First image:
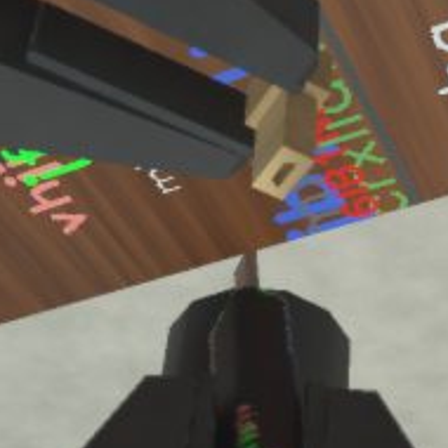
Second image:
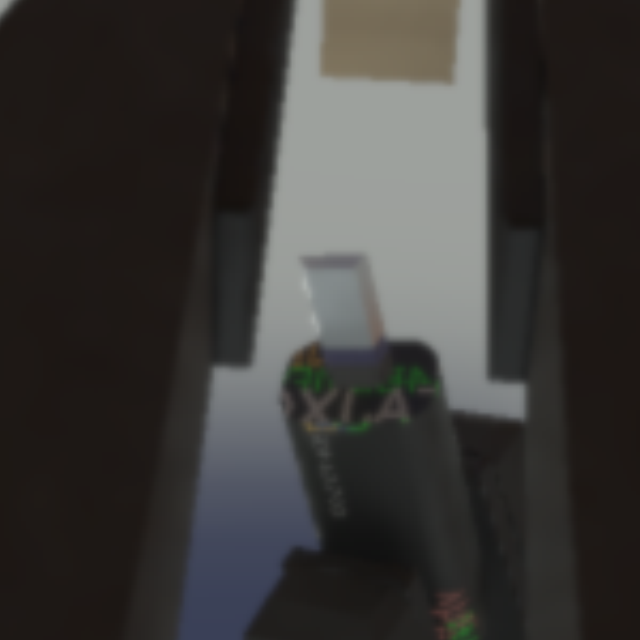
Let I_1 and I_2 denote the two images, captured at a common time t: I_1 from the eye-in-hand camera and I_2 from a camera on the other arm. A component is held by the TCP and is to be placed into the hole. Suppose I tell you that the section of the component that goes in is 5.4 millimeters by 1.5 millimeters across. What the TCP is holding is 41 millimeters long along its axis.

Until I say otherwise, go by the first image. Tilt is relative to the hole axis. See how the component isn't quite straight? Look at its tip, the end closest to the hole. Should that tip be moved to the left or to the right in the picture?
Right

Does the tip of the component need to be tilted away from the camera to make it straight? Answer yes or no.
no

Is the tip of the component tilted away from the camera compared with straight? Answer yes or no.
yes

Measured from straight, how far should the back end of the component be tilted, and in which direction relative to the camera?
10.2°, away from the camera

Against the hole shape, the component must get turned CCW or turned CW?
CW

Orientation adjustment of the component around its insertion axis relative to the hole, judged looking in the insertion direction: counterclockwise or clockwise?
clockwise

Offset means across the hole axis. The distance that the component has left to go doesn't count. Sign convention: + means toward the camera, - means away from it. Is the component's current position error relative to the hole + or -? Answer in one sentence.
The error is -.

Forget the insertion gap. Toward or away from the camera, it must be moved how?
Toward the camera

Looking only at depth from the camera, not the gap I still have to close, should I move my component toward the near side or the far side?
Toward the near side.

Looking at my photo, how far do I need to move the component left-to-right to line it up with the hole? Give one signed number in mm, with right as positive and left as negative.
+4.5 mm
